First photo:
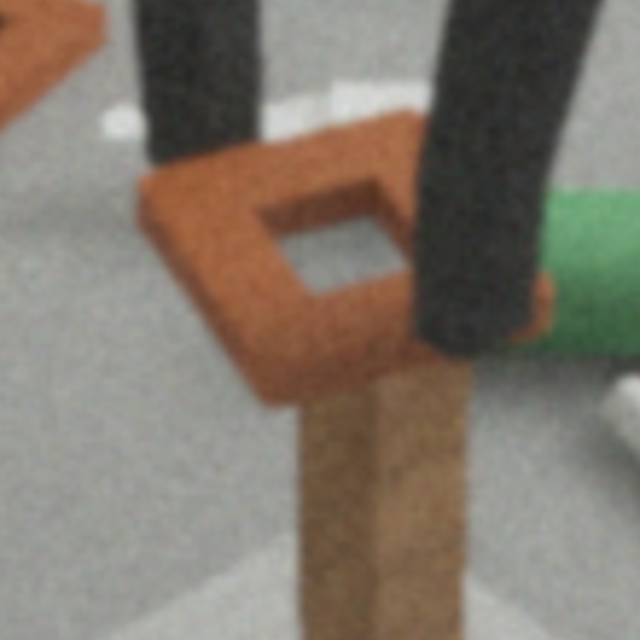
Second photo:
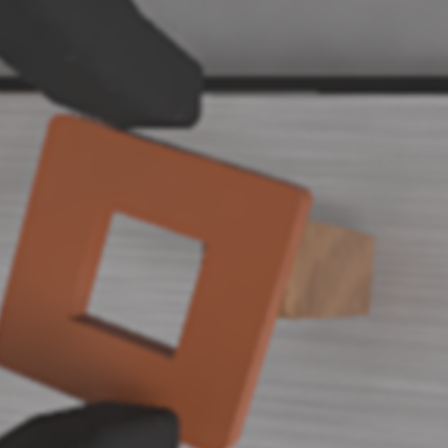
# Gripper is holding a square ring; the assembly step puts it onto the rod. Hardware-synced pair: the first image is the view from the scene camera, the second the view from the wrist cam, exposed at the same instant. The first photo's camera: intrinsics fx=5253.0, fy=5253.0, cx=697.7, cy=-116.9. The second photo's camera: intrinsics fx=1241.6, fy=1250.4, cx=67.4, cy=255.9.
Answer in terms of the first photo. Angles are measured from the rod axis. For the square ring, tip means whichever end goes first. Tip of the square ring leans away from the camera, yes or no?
Yes
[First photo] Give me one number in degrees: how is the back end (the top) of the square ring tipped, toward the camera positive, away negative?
+5°
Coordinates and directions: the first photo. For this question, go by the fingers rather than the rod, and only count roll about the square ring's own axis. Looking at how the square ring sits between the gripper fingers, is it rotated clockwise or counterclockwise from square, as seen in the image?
Clockwise
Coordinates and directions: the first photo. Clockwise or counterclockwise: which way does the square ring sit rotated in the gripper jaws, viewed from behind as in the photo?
Clockwise
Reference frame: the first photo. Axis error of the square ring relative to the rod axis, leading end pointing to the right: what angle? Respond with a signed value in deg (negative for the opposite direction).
-4
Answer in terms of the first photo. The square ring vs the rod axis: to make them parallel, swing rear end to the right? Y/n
No
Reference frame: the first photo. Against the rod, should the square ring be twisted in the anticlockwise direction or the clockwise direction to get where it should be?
anticlockwise
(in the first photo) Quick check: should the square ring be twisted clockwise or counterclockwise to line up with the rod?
counterclockwise
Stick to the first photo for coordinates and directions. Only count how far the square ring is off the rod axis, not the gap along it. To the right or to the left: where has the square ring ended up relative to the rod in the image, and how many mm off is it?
To the left, 4.2 mm
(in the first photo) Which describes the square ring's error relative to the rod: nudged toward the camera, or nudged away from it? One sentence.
It's nudged toward the camera.
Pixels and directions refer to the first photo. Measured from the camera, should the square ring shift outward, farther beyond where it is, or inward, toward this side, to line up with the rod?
Outward
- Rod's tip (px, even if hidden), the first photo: (383, 328)
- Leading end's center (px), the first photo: (340, 275)
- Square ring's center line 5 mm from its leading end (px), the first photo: (344, 235)
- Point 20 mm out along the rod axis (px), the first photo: (384, 158)
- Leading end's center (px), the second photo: (152, 277)
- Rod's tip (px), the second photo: (246, 265)
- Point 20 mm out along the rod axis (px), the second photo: (191, 260)
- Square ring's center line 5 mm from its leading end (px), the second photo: (135, 282)
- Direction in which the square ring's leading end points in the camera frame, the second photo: [0.43, -0.08, 0.90]
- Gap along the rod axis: 11.2 mm
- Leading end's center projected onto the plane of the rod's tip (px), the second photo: (184, 279)
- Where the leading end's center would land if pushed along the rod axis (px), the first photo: (340, 370)
